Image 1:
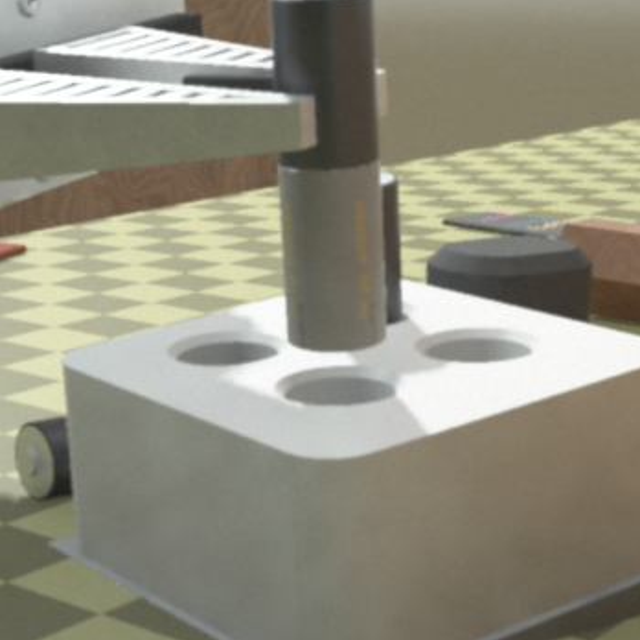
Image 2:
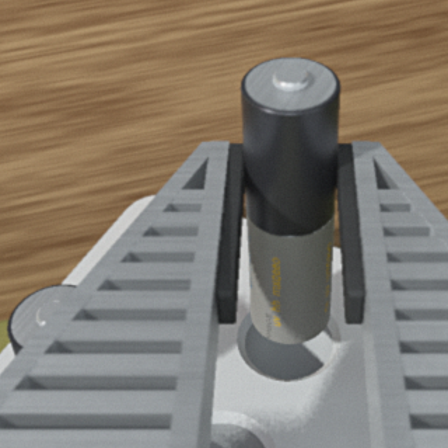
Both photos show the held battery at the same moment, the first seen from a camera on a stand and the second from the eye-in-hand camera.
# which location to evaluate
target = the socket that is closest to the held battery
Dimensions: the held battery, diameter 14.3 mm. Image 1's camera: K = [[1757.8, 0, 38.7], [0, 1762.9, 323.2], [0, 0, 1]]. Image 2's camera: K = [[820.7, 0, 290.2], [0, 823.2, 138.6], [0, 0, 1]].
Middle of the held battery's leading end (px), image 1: (336, 340)
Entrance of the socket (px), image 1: (339, 384)
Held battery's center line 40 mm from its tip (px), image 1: (324, 64)
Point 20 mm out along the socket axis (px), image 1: (333, 251)
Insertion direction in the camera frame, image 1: [0.09, 0.96, 0.26]
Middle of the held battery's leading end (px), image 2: (290, 313)
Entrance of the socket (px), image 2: (288, 337)
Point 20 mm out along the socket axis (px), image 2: (288, 262)
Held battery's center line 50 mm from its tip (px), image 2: (290, 82)
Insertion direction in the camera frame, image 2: [0.00, 0.78, 0.62]
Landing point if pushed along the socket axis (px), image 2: (290, 337)
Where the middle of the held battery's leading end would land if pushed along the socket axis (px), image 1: (338, 385)
